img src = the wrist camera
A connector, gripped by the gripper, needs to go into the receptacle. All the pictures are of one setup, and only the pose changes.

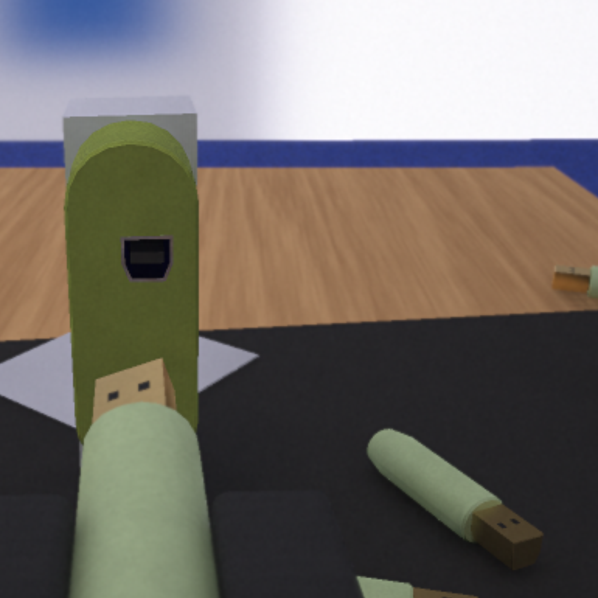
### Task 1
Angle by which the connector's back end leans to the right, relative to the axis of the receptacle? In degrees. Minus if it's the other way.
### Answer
0
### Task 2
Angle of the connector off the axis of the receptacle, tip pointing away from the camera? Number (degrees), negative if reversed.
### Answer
0
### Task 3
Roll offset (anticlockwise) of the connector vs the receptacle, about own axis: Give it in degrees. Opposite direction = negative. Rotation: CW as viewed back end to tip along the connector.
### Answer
19
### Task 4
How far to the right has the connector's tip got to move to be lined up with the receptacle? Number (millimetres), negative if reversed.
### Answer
1.9
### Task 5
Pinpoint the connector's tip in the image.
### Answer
(139, 394)
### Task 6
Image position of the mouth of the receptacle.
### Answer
(147, 259)
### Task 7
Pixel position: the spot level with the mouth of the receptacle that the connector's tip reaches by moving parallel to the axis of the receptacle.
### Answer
(135, 224)

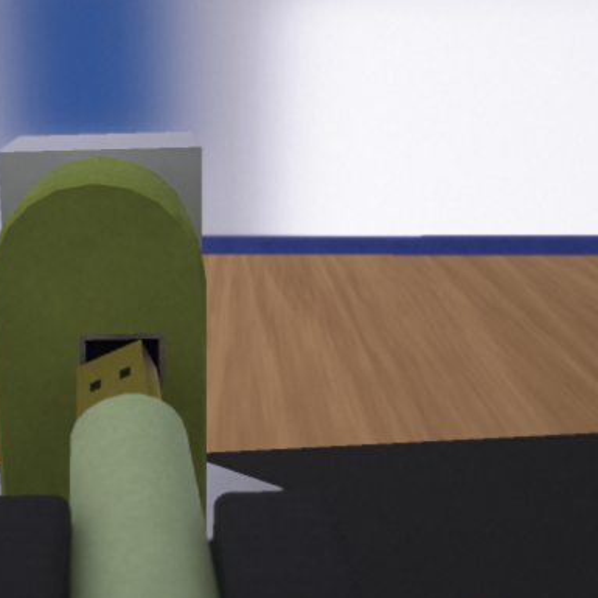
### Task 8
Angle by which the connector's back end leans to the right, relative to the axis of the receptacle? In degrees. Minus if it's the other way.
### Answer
4
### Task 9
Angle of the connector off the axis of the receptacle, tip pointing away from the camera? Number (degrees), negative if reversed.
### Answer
-11
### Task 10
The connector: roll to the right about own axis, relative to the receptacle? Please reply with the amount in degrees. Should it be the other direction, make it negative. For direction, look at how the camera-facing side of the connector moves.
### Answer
-24
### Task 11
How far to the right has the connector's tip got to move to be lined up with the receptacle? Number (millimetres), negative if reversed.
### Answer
0.1
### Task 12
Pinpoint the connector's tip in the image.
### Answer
(122, 377)
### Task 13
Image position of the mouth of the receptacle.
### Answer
(122, 371)
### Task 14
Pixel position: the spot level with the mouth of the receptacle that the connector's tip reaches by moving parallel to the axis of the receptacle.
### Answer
(122, 370)

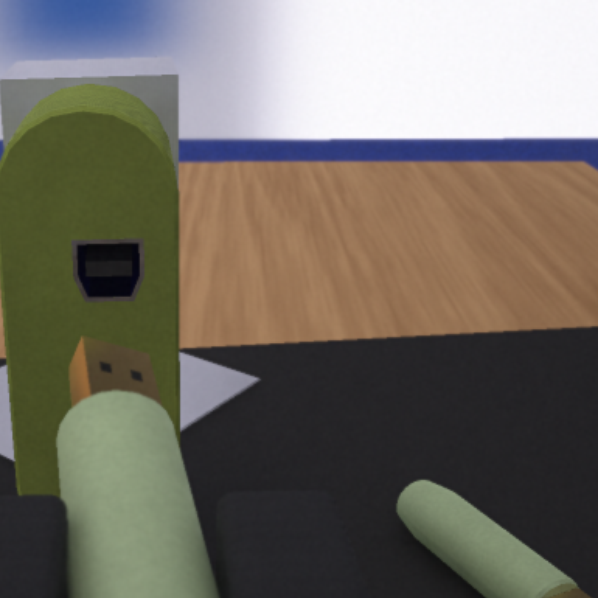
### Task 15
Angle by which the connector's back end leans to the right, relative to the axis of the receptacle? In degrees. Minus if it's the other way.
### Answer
7
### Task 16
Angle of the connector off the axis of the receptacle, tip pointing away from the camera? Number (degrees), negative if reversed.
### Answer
-7
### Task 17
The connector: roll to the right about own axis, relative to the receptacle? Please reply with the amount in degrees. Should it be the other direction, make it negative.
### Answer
23
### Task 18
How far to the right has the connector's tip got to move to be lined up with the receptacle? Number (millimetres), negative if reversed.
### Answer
-0.2
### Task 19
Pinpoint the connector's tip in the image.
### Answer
(104, 369)
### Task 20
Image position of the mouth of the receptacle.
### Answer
(108, 270)
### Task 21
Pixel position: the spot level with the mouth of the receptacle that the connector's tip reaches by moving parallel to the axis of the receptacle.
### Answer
(108, 291)

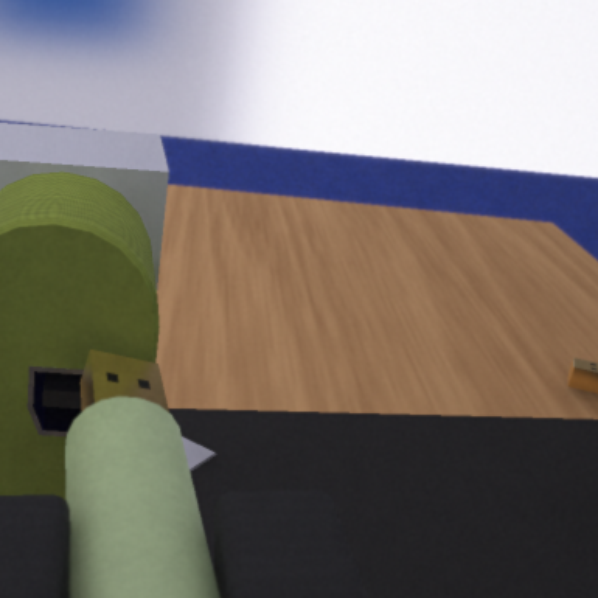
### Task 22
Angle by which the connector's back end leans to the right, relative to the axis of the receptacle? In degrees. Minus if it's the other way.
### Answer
4
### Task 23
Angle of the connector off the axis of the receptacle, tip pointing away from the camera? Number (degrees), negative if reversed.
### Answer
-2
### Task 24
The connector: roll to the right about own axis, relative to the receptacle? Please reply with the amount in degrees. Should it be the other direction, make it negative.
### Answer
11
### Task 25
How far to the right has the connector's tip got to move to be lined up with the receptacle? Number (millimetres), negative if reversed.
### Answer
-5.3
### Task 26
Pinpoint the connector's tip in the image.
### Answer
(115, 382)
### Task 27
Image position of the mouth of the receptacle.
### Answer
(69, 403)
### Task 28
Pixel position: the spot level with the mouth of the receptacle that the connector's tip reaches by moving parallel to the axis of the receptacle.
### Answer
(115, 374)

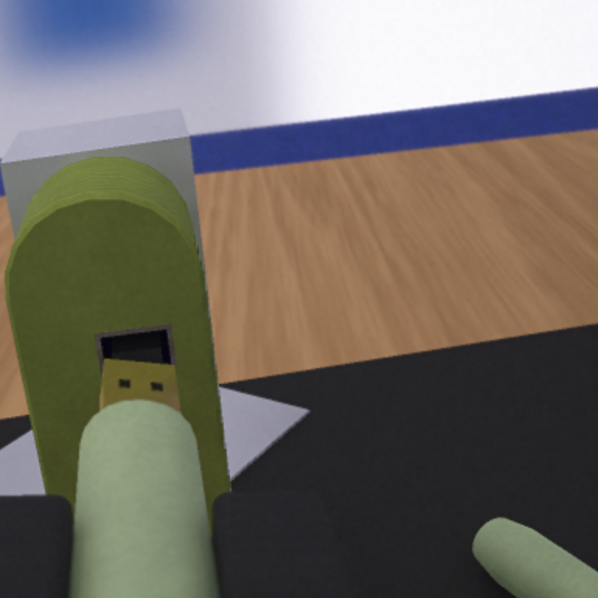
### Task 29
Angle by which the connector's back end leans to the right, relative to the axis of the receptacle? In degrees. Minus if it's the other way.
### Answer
1
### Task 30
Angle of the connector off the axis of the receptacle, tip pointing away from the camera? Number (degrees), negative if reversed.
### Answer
-2
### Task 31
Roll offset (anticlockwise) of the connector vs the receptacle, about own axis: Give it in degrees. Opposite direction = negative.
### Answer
-14
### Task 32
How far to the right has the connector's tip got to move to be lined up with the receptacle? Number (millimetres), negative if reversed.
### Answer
0.2
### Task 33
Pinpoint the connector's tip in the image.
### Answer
(135, 389)
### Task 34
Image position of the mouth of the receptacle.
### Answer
(137, 361)
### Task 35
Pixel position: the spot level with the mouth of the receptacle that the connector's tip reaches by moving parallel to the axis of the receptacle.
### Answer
(135, 345)

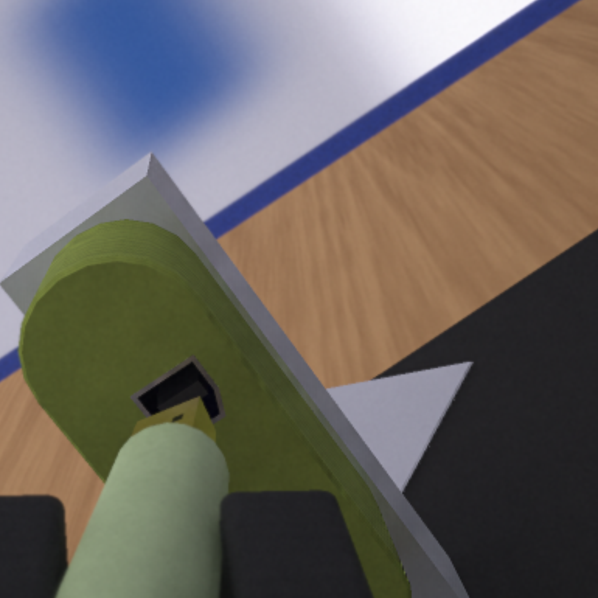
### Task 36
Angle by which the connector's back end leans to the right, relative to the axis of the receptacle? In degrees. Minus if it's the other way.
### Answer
-5
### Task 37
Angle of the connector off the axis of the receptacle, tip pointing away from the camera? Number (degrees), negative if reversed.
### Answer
7
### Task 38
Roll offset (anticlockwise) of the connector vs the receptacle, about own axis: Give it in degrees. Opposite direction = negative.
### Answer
-11
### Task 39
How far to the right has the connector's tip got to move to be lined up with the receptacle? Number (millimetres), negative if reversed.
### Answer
0.2
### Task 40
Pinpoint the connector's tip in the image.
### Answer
(181, 436)
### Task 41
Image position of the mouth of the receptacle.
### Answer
(182, 403)
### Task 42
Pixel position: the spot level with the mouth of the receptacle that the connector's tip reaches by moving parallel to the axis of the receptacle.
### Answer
(181, 403)

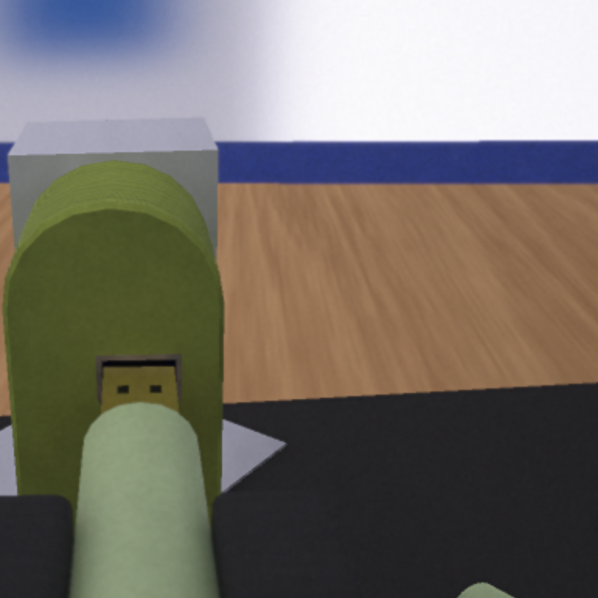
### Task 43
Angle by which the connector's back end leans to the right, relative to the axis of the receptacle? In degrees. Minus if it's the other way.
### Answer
0
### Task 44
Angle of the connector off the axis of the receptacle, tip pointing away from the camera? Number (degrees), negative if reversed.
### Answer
0
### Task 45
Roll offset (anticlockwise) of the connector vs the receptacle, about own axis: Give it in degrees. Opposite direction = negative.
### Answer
0
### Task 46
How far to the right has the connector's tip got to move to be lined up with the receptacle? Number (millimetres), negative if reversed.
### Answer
0.0
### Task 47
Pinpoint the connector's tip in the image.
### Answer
(139, 394)
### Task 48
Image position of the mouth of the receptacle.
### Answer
(139, 390)
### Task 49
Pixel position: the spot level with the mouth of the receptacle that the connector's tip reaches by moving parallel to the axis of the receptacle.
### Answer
(139, 390)

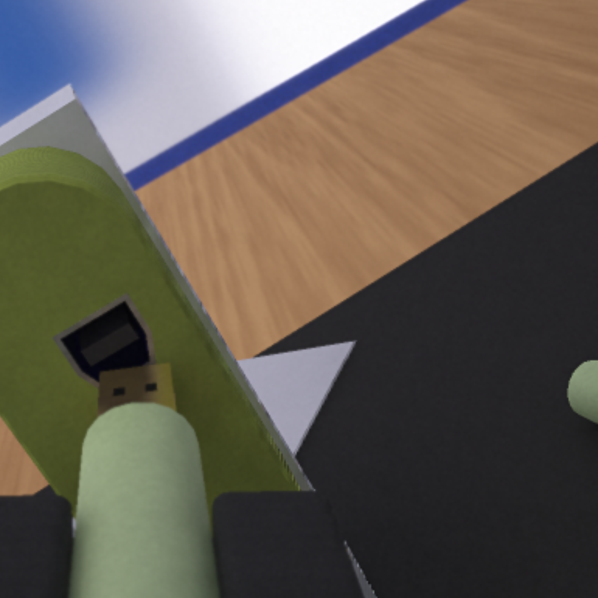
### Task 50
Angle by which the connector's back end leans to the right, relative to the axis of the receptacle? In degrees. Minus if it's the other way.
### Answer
-6
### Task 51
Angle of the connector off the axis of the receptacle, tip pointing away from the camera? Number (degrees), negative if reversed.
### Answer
-2
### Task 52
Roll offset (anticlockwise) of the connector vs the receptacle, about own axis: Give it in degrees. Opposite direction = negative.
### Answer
-22
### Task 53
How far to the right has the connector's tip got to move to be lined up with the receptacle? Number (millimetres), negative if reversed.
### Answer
-2.0
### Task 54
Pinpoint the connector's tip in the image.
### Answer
(139, 394)
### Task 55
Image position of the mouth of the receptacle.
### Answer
(110, 347)
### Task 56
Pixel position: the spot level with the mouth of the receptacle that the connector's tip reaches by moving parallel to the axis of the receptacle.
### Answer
(139, 392)
